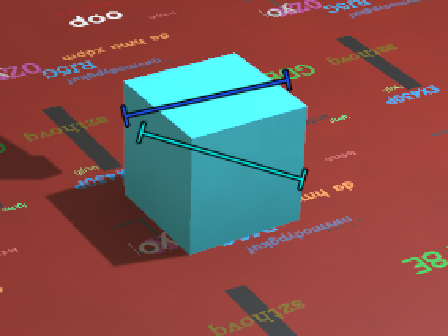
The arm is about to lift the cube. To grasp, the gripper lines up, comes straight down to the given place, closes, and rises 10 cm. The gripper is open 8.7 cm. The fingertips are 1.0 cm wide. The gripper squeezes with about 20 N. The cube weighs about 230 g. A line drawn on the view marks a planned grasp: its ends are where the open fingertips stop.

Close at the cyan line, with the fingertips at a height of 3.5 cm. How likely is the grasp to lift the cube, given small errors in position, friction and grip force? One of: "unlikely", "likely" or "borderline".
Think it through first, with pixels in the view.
Open fingertips: (141, 132) and (302, 179)
Way in: a finger hits the cube at (133, 86).
Answer: unlikely
